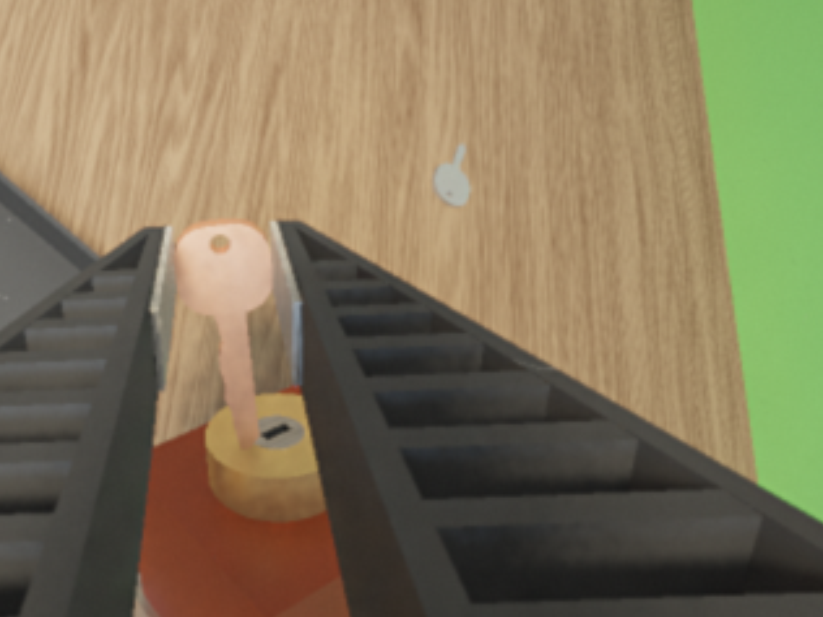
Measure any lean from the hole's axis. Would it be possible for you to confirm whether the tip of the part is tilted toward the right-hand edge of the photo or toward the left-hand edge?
It is tilted toward the right-hand edge.
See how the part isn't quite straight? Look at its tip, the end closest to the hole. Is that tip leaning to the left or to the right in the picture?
Right
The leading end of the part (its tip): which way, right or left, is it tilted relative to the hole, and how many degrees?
Right, 3°
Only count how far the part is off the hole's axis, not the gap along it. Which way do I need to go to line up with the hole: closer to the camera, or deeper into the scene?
Deeper into the scene.
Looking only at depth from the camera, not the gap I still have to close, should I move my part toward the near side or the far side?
Toward the far side.
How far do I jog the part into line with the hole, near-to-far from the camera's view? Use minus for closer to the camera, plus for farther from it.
+4.9 mm
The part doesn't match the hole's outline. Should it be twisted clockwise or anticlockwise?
anticlockwise
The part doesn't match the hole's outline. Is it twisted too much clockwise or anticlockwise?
clockwise
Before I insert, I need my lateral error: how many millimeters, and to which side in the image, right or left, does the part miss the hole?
6.9 mm, left
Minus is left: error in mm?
-6.9 mm
